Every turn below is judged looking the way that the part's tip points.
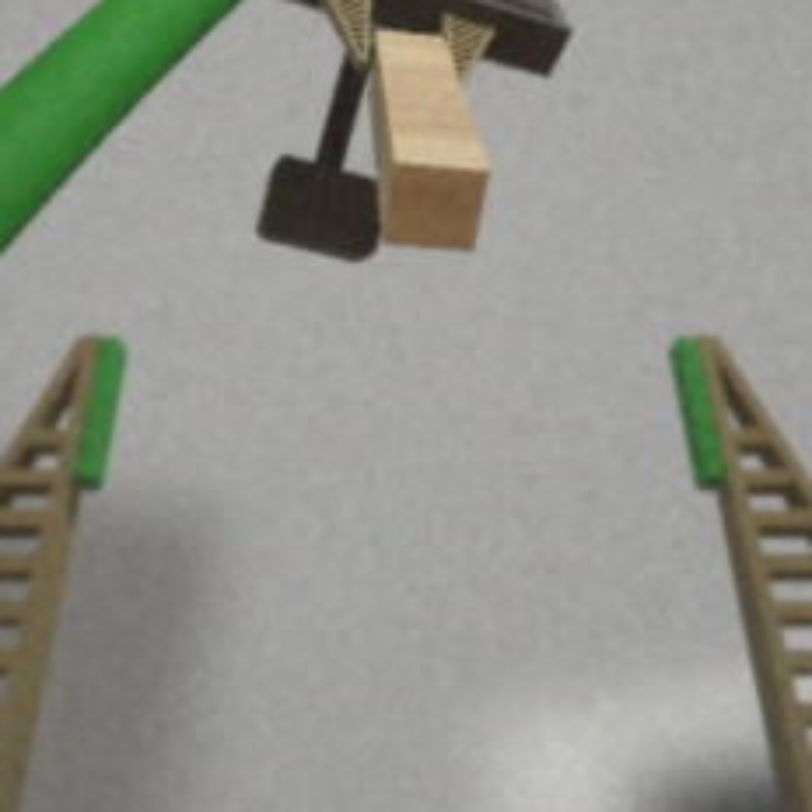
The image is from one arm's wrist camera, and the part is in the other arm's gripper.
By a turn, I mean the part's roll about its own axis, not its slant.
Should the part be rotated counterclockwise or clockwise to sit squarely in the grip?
Counterclockwise
